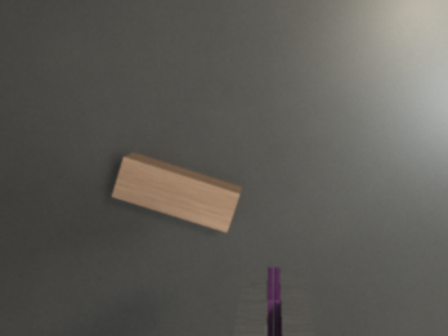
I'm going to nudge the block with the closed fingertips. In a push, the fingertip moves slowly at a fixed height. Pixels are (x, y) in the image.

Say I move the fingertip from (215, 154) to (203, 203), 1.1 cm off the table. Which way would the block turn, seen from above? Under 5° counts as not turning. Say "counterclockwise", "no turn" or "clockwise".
clockwise
